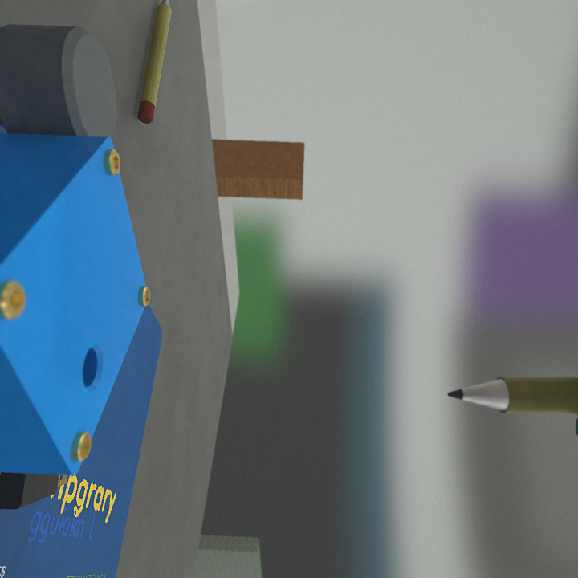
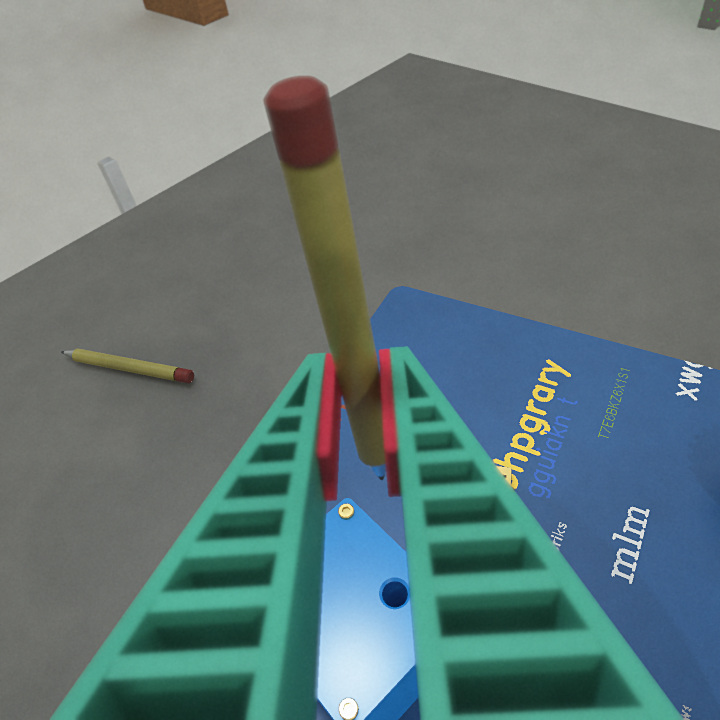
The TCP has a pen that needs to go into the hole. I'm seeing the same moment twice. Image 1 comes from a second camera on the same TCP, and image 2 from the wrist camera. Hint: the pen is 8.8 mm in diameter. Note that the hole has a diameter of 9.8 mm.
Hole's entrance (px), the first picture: (93, 367)
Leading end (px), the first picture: (448, 394)
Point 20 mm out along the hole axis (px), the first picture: (171, 371)
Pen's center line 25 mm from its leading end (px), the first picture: (550, 394)
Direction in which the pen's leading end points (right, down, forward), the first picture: [-1.00, -0.01, 0.00]
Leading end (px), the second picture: (381, 478)
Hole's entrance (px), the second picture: (394, 593)
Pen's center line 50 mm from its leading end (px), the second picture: (352, 347)
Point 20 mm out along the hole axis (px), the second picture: (391, 572)
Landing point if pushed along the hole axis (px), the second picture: (401, 600)
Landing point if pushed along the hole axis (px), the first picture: (87, 378)
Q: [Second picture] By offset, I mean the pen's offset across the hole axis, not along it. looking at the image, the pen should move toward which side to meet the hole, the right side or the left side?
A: the left side
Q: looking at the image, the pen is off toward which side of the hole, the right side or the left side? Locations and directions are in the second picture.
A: the right side
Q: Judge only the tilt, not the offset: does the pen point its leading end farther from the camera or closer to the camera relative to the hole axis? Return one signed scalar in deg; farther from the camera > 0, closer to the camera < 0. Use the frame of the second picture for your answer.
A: -1
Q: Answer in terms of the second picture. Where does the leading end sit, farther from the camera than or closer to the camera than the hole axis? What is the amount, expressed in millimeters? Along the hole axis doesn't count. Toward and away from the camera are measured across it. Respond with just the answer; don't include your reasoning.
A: Closer, 3 mm
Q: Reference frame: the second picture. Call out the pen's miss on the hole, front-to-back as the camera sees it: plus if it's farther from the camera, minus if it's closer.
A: -3 mm
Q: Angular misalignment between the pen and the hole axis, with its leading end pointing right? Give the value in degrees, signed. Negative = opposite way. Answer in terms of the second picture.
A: 2
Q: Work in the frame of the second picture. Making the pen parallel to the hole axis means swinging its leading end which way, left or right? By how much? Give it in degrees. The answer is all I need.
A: Left, 2°
